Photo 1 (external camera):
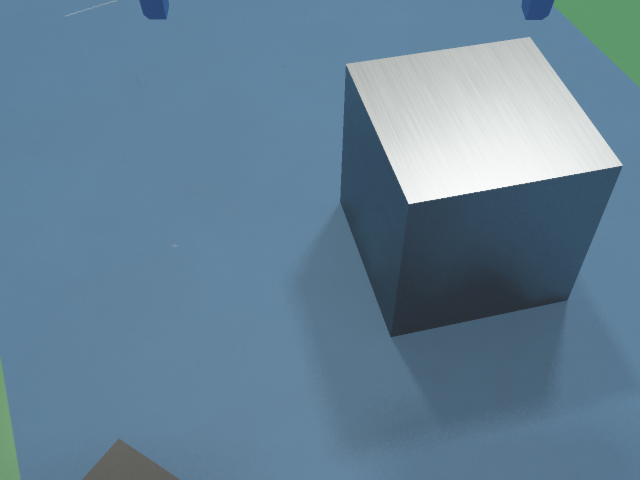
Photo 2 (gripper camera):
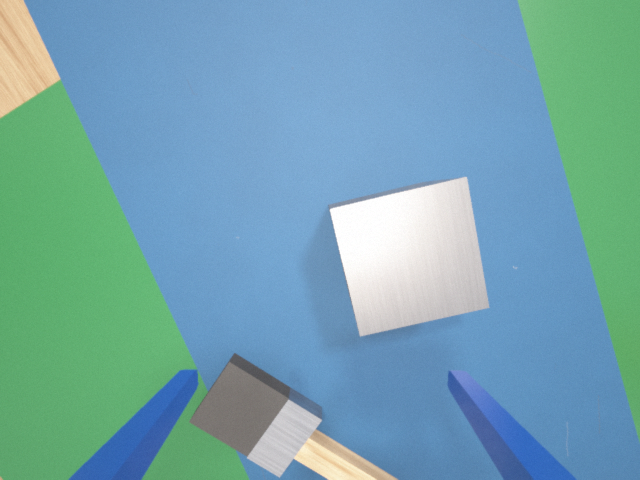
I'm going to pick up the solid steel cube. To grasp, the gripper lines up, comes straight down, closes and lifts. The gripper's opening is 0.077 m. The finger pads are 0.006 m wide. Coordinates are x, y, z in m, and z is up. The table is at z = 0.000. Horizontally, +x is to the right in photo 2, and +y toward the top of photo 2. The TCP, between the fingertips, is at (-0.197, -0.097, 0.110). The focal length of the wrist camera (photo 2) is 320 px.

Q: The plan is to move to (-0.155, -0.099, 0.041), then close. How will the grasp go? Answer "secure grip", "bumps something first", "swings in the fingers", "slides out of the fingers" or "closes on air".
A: slides out of the fingers

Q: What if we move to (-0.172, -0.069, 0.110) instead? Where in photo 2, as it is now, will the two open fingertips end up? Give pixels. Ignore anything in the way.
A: (275, 289) and (537, 290)

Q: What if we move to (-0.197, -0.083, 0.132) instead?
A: (158, 376) and (488, 377)

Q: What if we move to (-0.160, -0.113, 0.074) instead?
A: (318, 364) and (500, 365)

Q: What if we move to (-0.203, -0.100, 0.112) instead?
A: (177, 388) and (430, 389)

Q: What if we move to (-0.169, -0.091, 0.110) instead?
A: (288, 361) and (541, 362)

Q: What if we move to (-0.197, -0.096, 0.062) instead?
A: (238, 316) and (407, 316)

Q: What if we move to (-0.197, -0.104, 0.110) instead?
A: (199, 399) and (446, 400)

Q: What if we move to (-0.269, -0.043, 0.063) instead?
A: (67, 198) and (245, 198)
